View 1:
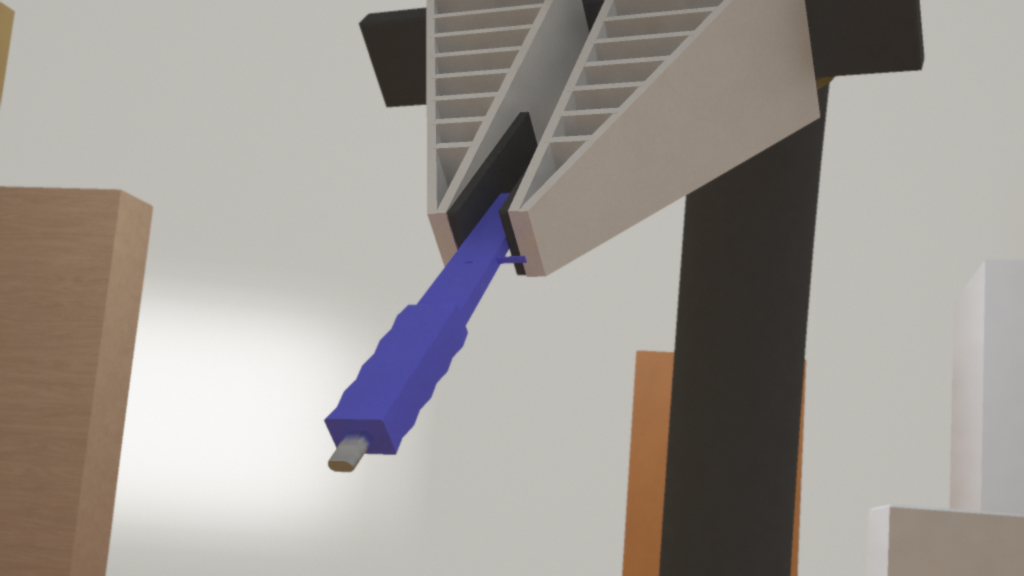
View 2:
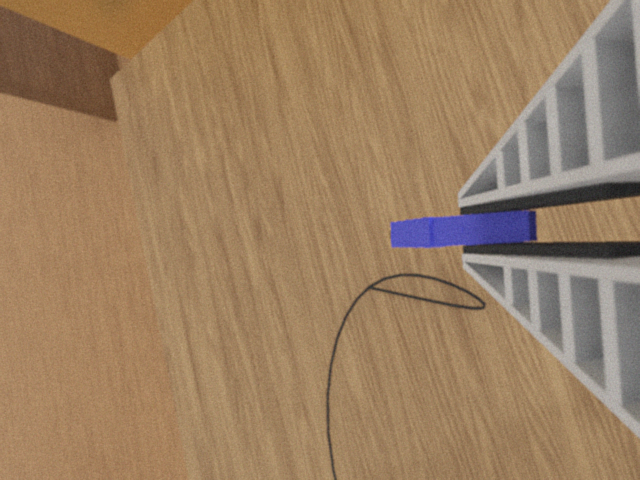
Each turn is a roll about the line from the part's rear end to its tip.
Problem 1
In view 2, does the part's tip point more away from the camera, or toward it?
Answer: away
